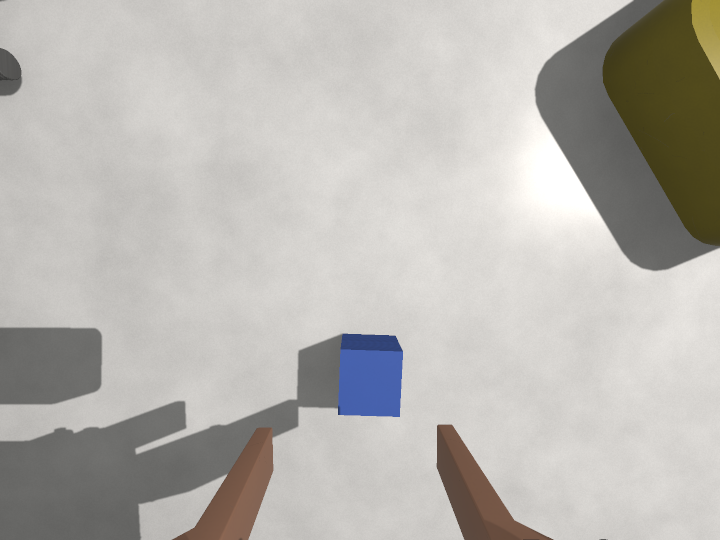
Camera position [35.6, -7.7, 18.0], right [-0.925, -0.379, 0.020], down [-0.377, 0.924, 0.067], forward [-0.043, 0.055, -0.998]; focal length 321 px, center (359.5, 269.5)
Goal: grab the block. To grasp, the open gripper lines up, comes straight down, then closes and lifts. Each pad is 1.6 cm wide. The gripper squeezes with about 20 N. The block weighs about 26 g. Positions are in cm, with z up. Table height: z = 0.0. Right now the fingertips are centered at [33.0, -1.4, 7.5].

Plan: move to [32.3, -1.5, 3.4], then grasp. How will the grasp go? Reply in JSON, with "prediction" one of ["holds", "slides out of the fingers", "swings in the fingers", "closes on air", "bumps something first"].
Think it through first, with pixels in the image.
Open fingertips: [309, 398] and [428, 397]
Their height above the table: 3.4 cm
Way in: clear.
Between the pads: nothing. They close 0.5 cm short of it.
Answer: {"prediction": "closes on air"}
